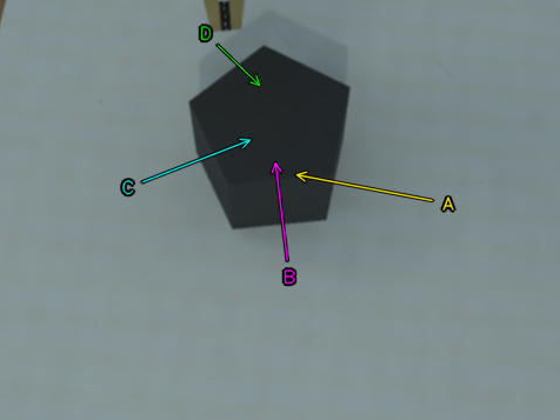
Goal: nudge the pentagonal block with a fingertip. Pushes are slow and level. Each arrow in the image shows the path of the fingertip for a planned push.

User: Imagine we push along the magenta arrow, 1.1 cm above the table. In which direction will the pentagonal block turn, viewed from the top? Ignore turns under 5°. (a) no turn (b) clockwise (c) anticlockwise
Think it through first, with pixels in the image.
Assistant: The push goes from (287, 260) to (275, 163).
In the image, it goes mostly up.
The center of mass is at (272, 143). Projected to the push's height, it's at (272, 155).
The push's line passes through the center of mass.
Pushing up, through the center of mass, slides it with almost no turn.
Answer: a
